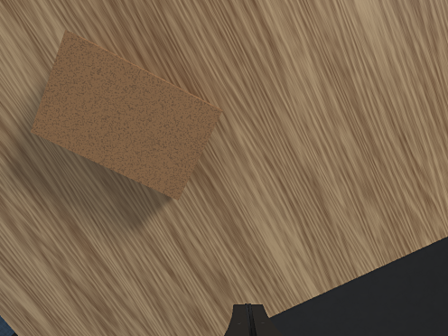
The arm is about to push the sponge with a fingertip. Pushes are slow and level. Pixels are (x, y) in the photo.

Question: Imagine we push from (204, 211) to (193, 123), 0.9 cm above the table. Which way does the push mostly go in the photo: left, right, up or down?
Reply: up

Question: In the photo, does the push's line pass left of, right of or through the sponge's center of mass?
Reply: Right of it

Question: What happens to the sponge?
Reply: It slides, and turns counterclockwise by about 20° (seen from above).
